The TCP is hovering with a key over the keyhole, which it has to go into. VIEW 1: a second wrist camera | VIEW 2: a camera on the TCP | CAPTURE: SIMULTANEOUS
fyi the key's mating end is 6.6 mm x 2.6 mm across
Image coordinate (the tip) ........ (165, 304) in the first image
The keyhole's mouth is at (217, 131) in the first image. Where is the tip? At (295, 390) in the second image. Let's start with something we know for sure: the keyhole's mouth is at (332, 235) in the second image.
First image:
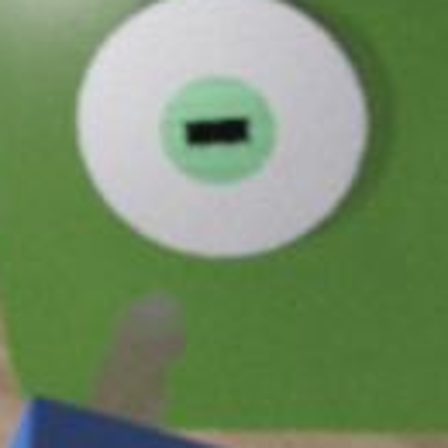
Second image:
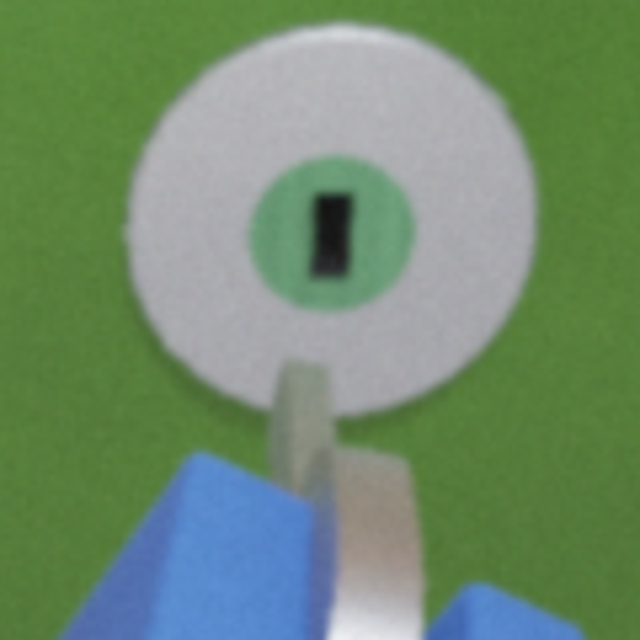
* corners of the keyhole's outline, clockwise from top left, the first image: (183, 120), (249, 115), (251, 142), (185, 146)
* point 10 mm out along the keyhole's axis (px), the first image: (202, 172)
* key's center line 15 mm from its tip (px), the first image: (130, 400)
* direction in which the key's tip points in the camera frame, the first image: [0.31, -0.63, 0.71]
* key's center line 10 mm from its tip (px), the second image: (298, 459)
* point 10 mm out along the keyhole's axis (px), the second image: (342, 287)
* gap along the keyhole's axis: 28.8 mm
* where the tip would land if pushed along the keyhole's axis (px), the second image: (273, 224)
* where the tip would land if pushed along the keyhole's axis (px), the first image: (212, 170)
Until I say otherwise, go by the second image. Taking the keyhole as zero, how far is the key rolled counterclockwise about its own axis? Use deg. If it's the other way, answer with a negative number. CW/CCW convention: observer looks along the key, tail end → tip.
-11
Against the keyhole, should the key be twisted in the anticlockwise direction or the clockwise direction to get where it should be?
anticlockwise
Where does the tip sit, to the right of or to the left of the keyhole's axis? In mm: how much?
left, 4.2 mm
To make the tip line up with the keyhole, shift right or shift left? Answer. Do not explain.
right
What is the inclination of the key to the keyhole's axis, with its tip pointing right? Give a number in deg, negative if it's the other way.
2
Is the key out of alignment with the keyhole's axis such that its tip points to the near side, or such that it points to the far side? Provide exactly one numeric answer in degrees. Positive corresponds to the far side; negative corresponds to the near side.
2
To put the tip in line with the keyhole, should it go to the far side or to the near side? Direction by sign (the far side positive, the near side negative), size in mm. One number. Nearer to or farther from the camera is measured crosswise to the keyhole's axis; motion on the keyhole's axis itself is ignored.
1.7
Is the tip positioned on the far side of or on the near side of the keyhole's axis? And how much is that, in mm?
near side, 1.7 mm
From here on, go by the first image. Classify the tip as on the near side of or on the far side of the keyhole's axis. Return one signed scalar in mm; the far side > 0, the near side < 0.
4.5
